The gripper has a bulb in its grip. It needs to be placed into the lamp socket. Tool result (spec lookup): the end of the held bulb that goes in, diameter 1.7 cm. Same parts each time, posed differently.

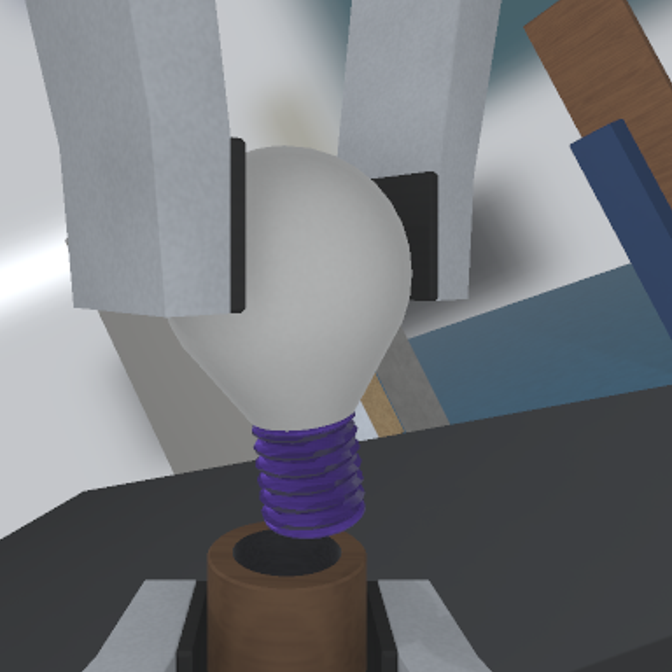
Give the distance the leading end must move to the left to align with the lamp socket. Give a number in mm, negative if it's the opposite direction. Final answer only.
+5

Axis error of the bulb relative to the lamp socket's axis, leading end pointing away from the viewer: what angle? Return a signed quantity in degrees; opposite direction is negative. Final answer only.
+6

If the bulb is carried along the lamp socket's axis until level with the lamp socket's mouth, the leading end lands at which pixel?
(314, 560)

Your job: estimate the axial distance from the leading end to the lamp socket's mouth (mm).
8

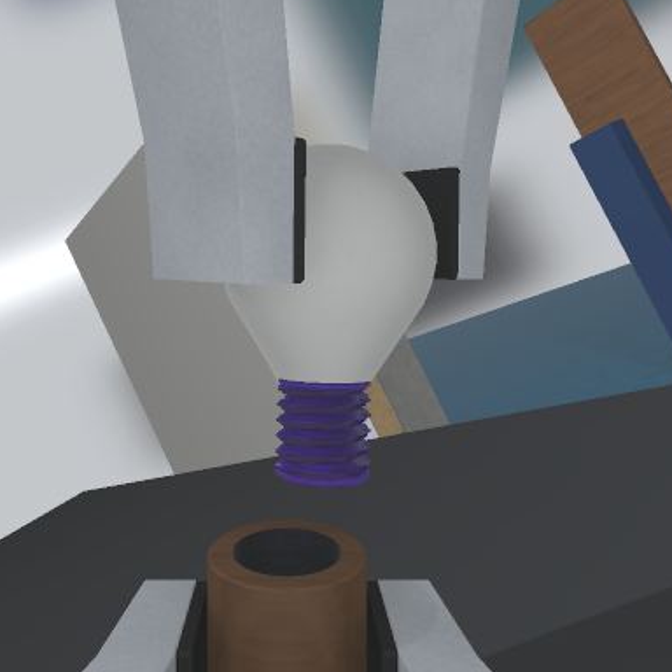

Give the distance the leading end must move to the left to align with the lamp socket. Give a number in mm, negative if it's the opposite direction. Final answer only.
+6

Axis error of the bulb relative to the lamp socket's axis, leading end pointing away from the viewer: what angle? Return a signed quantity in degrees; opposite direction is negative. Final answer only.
-4

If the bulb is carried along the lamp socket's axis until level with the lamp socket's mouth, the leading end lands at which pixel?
(322, 535)

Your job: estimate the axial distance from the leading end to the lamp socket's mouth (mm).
11

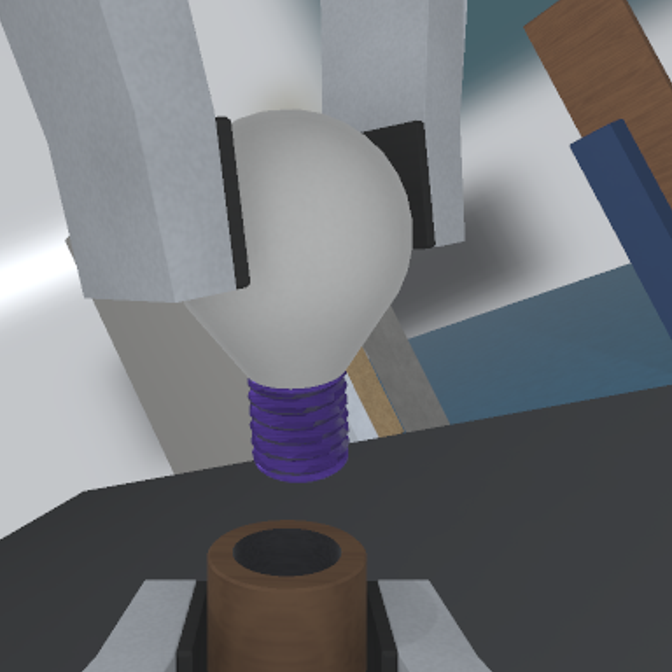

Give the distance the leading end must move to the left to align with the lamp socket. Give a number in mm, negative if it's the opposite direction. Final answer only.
+2

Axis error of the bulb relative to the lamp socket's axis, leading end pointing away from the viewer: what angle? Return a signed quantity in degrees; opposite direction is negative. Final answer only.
+15

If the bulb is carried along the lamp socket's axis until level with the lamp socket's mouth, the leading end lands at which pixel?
(301, 539)

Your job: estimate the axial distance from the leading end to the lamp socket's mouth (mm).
14

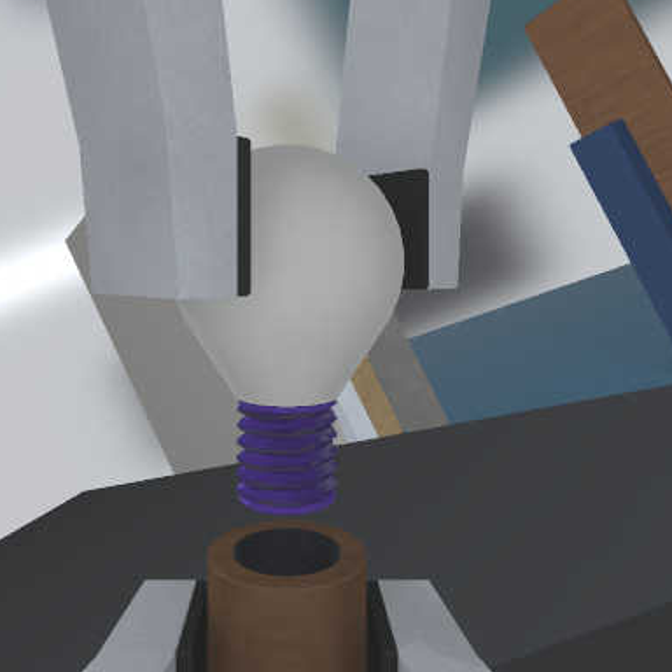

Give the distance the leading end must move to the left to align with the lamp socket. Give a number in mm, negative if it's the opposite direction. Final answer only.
0

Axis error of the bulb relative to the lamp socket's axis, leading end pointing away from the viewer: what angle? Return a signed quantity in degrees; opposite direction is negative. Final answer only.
0

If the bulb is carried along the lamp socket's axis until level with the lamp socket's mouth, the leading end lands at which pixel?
(287, 550)

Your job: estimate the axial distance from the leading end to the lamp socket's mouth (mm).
9

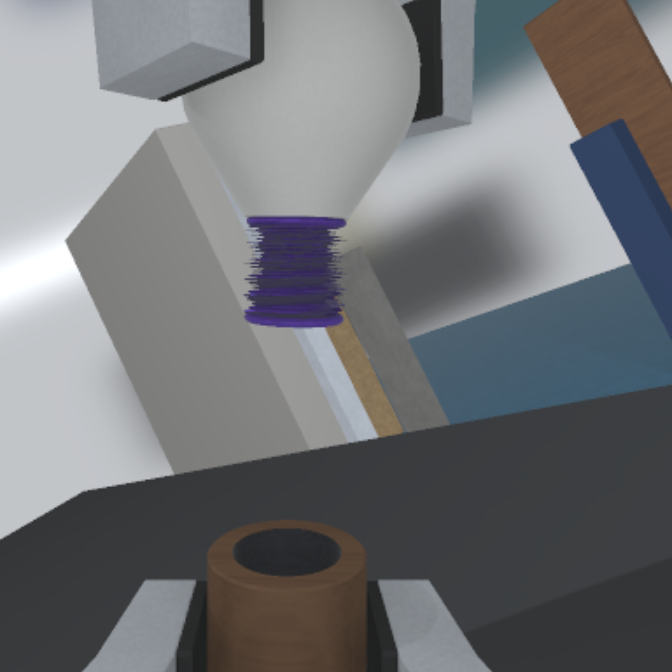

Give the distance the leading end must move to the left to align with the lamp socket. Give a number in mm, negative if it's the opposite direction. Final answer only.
+1

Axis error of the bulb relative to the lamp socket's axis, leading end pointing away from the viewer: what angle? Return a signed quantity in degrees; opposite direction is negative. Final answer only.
+2

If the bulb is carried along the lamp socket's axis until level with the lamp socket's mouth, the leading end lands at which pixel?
(293, 553)

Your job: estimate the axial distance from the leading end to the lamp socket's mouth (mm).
38

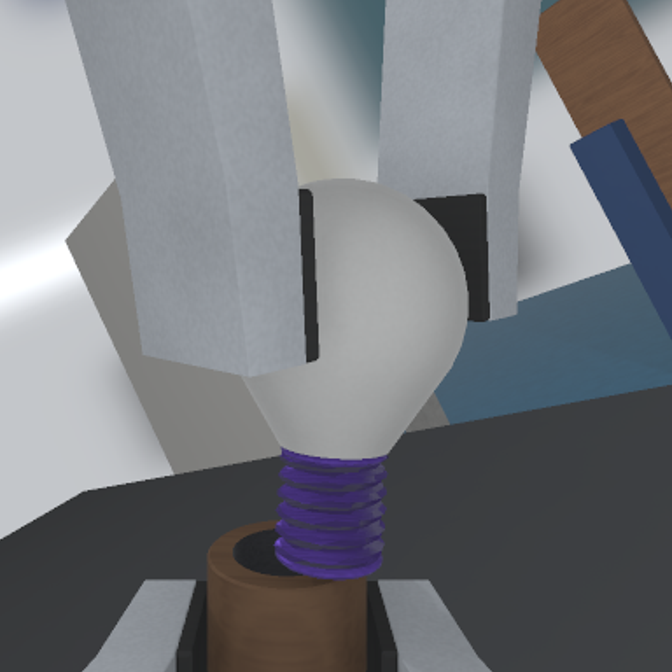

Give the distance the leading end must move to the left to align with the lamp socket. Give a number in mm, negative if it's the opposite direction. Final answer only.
+7

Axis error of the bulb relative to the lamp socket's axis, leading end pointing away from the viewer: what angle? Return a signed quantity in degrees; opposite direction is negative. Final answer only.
-3

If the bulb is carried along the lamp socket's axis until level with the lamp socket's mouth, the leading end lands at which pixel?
(328, 574)

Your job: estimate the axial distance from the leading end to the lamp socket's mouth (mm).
3

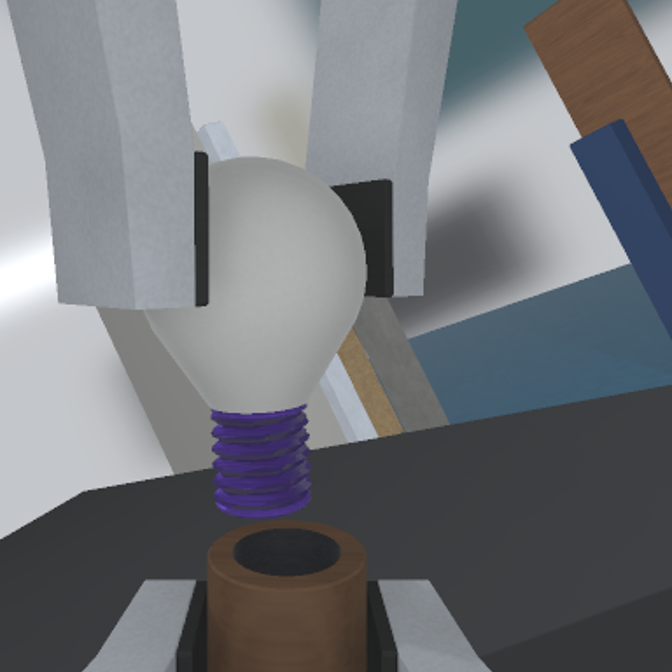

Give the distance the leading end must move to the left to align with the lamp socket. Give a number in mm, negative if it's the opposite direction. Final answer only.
-4

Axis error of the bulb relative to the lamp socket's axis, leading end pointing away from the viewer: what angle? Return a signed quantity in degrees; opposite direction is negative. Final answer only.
0

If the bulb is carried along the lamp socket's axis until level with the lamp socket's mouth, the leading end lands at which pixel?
(263, 543)

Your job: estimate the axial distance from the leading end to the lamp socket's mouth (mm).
7

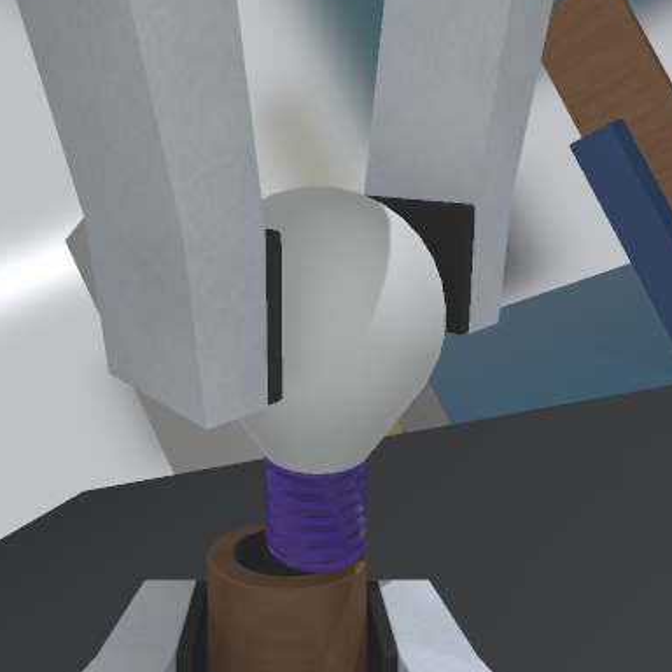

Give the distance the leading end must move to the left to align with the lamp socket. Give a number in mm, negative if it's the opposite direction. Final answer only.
+5

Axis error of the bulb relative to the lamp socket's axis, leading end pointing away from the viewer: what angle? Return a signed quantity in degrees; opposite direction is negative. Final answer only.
+12

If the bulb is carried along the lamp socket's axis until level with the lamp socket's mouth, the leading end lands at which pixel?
(315, 551)

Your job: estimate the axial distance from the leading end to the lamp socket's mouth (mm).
2
